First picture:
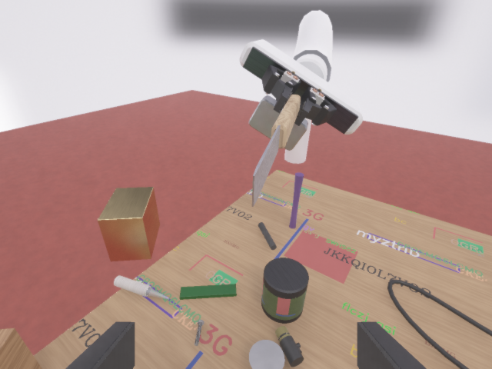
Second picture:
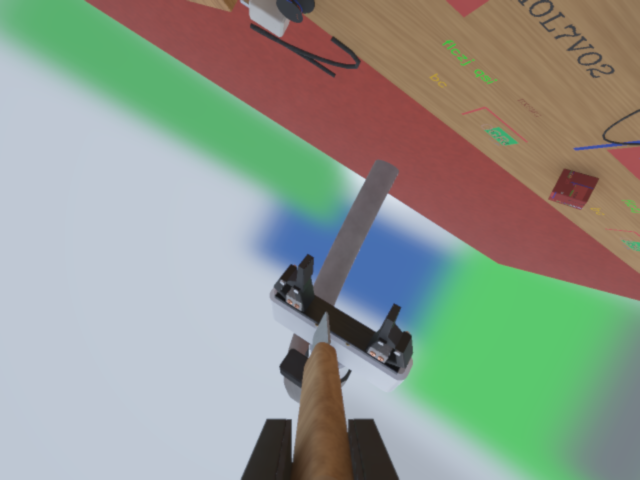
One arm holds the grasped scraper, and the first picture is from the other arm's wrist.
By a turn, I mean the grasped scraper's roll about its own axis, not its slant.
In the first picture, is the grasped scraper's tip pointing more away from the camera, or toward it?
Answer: Toward

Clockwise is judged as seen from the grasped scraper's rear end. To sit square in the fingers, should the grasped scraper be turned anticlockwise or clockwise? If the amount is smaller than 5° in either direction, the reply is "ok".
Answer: Anticlockwise

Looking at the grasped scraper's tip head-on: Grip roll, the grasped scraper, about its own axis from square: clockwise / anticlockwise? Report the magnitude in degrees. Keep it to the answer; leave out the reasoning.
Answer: 28° anticlockwise
